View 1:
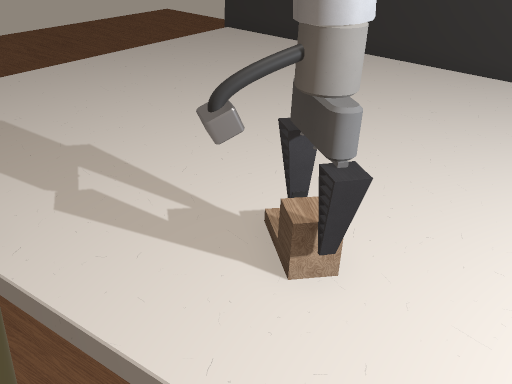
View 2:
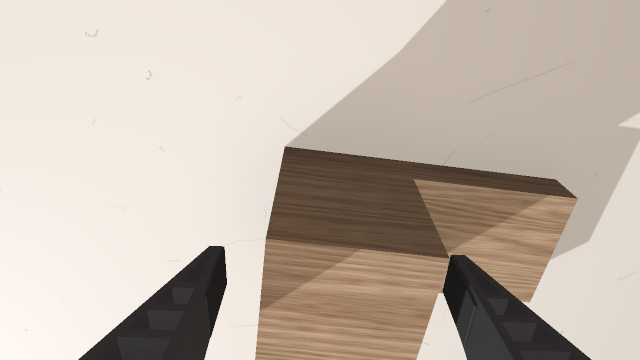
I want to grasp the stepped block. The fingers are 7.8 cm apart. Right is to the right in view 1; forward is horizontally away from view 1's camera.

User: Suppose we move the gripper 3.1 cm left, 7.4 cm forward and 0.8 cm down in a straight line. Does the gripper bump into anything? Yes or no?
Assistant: Yes
